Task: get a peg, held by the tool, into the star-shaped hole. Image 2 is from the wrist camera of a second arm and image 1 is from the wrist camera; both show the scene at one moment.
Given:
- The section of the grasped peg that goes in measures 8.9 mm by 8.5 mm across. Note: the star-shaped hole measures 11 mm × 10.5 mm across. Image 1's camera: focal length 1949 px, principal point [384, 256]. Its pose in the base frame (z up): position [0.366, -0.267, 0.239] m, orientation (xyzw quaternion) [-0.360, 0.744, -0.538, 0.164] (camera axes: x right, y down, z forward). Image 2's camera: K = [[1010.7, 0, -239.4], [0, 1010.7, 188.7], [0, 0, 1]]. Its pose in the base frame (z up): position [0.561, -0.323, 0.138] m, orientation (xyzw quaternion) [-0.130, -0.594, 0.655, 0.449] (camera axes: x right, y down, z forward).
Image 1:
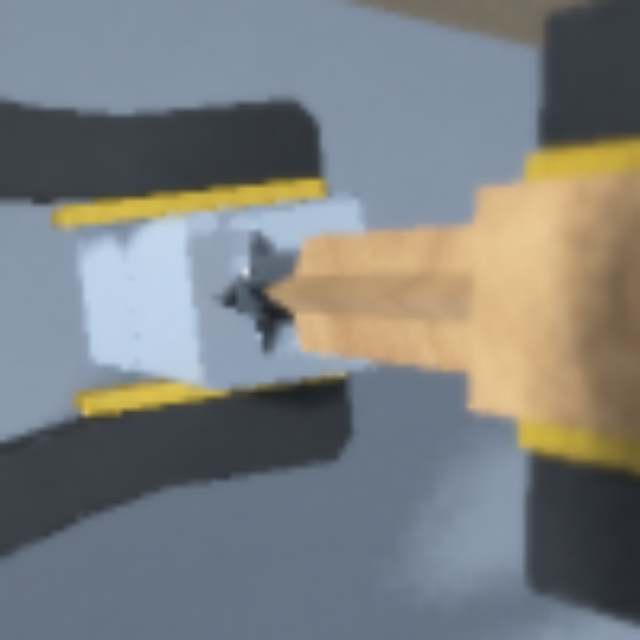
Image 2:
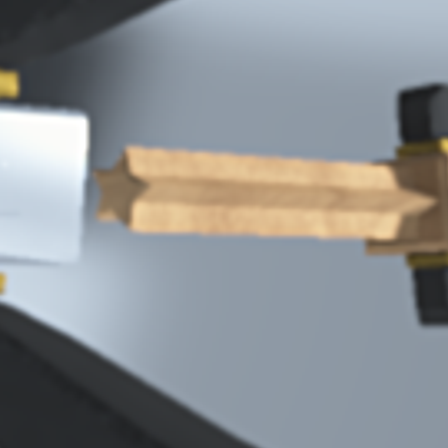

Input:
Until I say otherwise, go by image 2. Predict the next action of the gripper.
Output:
Roll the peg 9° anticlockwise, as seen from its back end. Then push it straight in.
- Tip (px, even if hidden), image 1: [319, 294]
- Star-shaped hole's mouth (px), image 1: [282, 291]
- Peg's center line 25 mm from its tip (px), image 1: [431, 297]
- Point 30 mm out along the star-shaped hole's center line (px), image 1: [403, 296]
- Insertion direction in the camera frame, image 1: [-0.33, 0.01, 0.95]
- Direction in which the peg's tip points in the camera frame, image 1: [-0.33, 0.01, 0.95]
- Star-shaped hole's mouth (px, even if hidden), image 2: [30, 185]
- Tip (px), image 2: [115, 190]
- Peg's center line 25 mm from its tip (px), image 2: [280, 198]
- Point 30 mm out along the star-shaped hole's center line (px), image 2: [241, 196]
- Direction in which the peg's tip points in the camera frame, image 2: [-0.91, -0.04, -0.41]
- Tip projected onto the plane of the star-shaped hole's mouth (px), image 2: [32, 186]
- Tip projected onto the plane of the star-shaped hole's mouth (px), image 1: [280, 292]
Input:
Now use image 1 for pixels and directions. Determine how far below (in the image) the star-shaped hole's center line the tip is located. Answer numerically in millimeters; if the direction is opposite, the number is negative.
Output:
0.1
